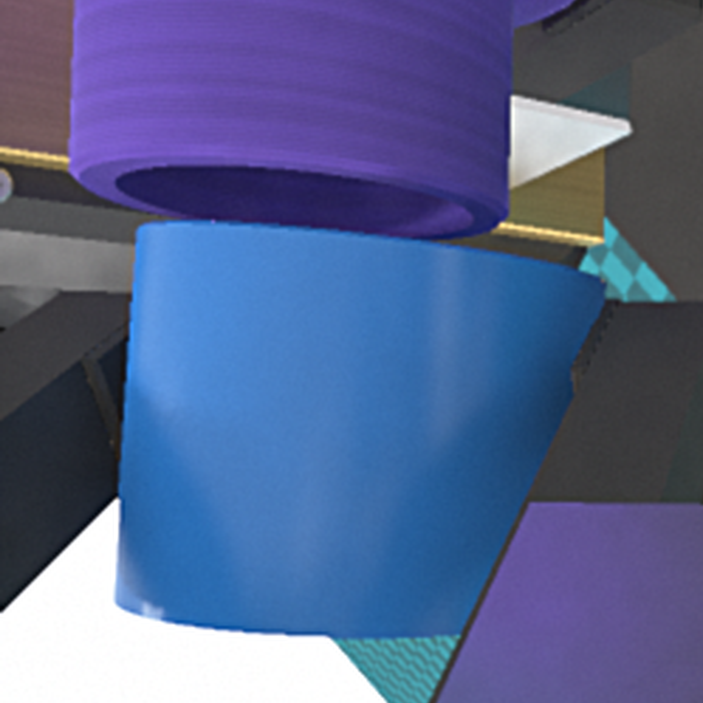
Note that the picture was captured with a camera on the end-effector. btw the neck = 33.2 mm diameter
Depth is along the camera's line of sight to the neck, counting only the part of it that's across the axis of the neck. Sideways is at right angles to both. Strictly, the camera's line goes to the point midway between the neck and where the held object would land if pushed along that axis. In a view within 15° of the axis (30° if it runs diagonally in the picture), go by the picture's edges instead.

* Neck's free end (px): [304, 205]
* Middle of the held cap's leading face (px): [389, 258]
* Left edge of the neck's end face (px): [82, 184]
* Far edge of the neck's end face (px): [309, 237]
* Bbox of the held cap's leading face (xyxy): [137, 219, 606, 287]
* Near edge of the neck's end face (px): [298, 163]
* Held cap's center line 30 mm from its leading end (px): [364, 587]
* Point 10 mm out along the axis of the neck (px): [301, 321]
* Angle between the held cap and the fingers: 60.4°
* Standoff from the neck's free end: 3 mm
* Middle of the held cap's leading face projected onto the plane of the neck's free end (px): [390, 221]
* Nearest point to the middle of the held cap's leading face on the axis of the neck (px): [303, 245]

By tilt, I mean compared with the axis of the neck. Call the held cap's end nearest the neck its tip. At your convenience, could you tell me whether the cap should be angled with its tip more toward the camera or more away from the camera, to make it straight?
Away

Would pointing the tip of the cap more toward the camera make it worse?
Yes

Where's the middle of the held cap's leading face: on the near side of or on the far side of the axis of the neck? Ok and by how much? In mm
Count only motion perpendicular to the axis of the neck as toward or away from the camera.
Far side, 3 mm

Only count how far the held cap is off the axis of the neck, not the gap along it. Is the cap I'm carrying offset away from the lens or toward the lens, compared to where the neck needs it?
It's offset away from the lens.

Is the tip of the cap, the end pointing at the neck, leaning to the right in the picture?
Yes

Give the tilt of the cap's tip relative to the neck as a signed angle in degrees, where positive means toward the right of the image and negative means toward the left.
+2.4°
